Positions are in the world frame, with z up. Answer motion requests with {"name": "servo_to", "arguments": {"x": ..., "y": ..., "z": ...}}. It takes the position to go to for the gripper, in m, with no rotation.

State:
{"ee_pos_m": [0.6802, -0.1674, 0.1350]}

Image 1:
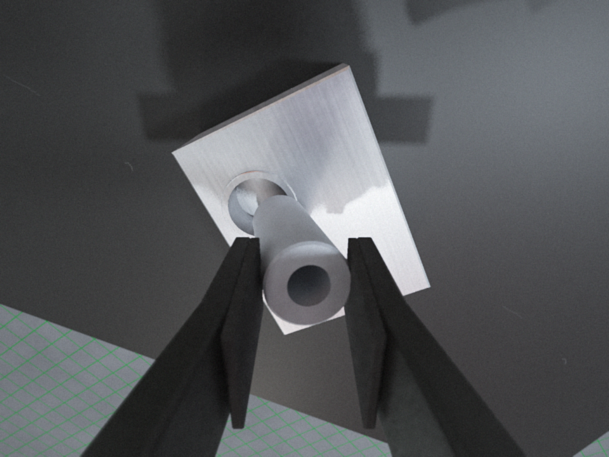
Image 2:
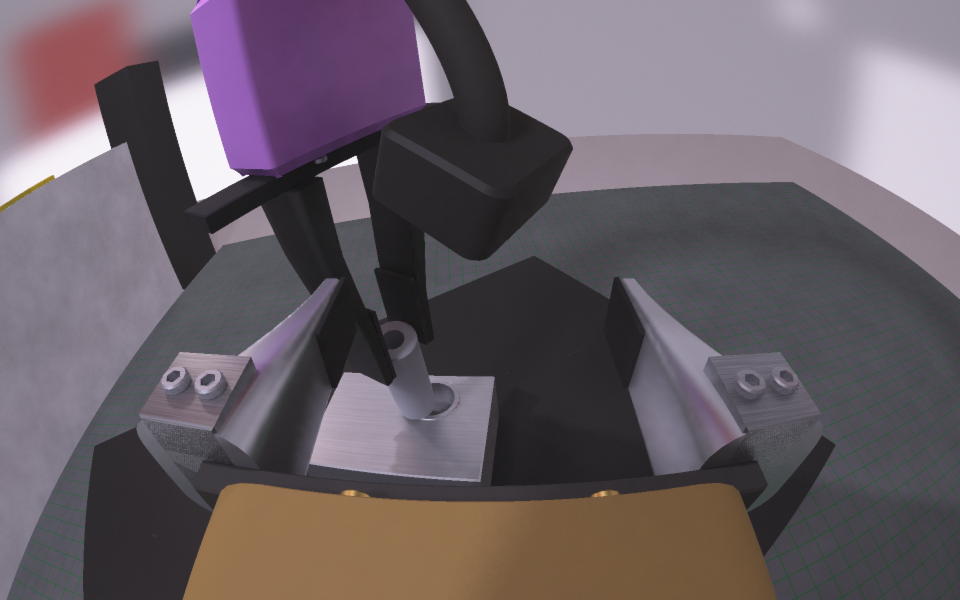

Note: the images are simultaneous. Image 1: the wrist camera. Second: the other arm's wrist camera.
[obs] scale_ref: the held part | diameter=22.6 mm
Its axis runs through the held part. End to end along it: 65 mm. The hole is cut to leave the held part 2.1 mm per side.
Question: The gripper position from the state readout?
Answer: [0.6802, -0.1674, 0.1350]
